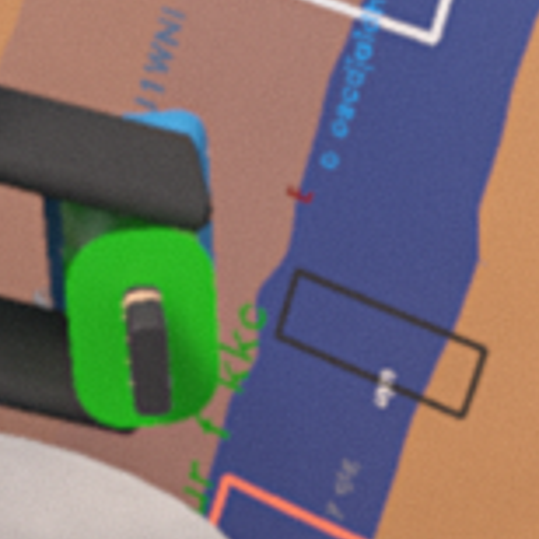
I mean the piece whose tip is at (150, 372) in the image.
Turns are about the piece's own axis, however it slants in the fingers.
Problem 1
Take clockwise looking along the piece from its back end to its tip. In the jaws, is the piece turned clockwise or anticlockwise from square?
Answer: Clockwise
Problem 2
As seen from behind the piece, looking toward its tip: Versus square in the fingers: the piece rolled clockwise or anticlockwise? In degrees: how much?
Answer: Clockwise, 20 degrees
